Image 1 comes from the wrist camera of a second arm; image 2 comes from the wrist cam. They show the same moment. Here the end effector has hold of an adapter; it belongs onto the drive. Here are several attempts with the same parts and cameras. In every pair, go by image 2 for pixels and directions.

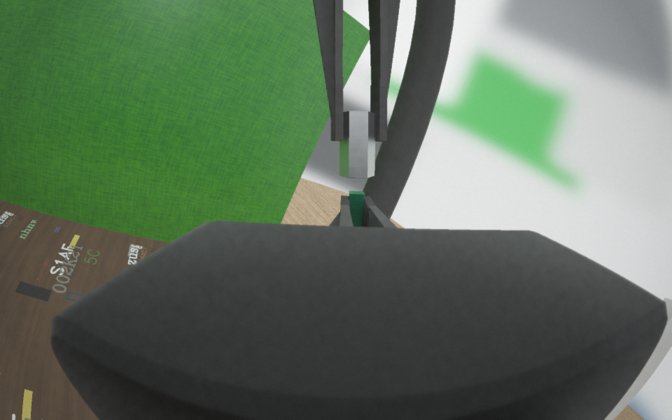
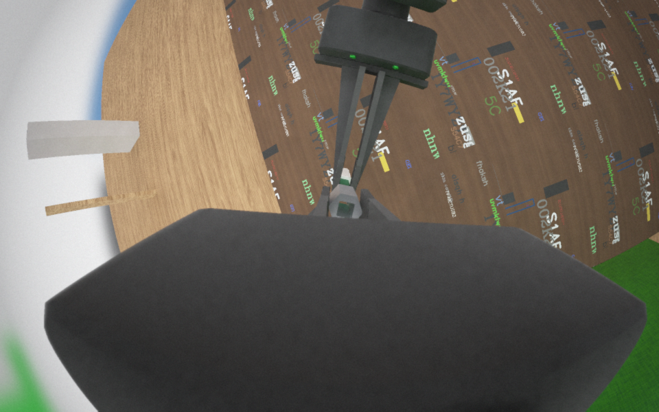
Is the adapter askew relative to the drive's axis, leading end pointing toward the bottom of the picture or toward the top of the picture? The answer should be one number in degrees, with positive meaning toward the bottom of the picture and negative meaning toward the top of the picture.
0

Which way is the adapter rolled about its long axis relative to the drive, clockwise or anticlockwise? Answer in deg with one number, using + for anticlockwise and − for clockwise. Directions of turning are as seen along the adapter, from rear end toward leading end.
+1
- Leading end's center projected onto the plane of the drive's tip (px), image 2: [343, 194]

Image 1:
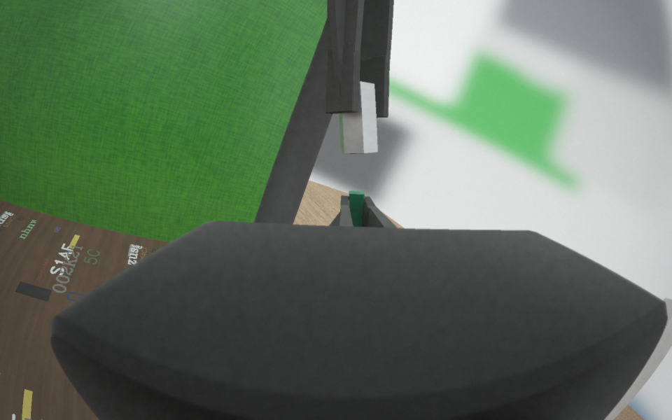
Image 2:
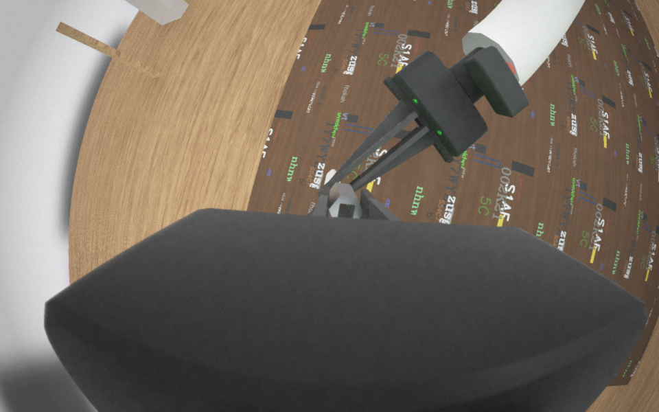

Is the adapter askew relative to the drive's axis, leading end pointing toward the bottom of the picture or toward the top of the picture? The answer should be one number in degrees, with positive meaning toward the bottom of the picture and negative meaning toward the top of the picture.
-4
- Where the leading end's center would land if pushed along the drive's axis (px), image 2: [340, 189]
